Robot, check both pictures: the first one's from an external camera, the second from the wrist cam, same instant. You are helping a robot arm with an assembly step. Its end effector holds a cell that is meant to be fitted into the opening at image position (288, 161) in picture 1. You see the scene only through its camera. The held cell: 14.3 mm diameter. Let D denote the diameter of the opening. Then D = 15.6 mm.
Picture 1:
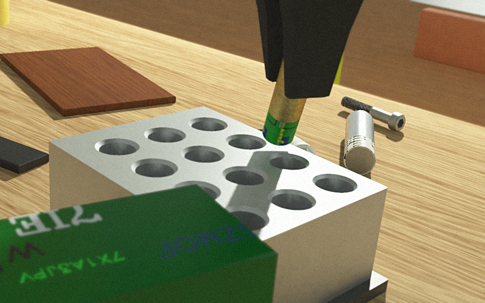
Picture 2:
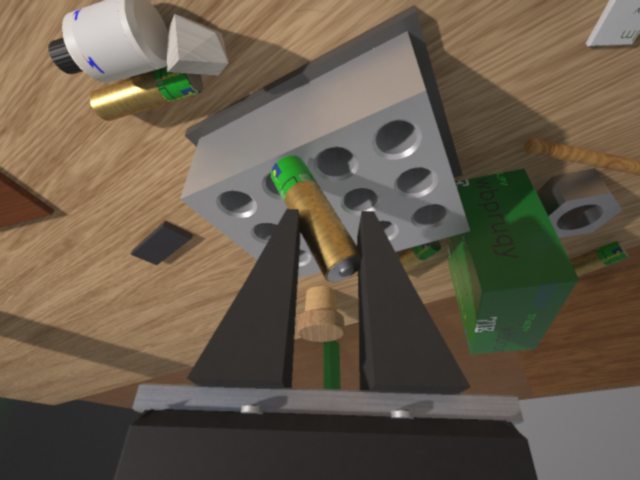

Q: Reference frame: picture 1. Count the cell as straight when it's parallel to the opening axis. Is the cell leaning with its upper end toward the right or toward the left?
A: Its upper end is leaning toward the right.
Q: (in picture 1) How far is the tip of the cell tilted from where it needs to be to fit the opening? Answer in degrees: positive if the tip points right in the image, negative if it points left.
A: -8°
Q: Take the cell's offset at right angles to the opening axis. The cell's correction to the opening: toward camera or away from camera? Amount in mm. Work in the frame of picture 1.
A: Toward camera, 18 mm.
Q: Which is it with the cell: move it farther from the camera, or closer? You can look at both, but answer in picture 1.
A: Move it closer to the camera, 18 mm.
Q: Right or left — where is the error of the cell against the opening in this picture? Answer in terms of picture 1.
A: Left
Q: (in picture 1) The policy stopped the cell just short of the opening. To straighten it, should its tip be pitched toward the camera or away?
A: Its tip should be pitched toward the camera.
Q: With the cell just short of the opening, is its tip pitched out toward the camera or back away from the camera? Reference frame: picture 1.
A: Back away from the camera
